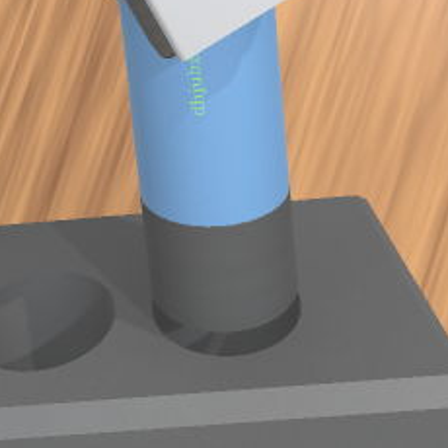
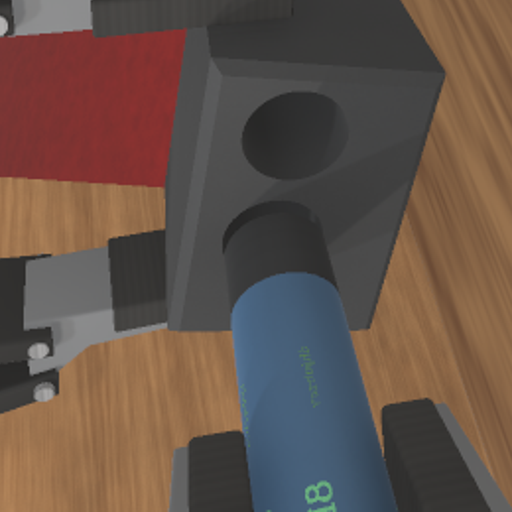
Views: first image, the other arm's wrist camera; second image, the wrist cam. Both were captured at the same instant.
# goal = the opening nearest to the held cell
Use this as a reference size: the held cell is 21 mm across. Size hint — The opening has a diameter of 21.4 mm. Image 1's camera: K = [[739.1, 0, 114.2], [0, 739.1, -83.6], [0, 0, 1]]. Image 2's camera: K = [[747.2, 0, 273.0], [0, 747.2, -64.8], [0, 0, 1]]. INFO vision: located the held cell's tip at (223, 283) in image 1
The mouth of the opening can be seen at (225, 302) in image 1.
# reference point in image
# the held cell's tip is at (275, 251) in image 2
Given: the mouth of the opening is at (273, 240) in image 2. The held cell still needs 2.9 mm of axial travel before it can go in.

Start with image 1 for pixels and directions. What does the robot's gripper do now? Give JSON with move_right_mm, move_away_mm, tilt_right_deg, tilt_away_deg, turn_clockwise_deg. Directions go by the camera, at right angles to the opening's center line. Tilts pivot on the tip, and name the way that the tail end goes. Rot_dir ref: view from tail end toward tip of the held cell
{"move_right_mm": 0.0, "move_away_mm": 0.0, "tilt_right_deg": 0, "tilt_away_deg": 0, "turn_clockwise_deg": 0}
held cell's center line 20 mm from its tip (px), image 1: (210, 152)
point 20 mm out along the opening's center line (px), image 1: (212, 172)
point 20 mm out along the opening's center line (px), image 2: (288, 323)
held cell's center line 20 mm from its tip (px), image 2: (291, 337)
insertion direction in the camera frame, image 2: [-0.14, -0.40, 0.91]
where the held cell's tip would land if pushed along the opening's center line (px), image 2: (273, 240)
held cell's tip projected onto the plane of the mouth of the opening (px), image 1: (224, 302)
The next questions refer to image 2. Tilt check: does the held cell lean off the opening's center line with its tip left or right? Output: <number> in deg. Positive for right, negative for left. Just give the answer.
0
